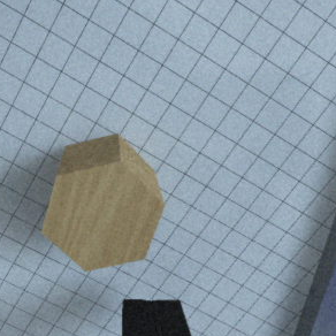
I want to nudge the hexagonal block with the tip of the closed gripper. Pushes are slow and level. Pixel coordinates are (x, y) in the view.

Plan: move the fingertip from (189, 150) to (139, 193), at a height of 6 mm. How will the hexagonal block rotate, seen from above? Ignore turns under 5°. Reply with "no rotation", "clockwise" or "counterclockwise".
clockwise
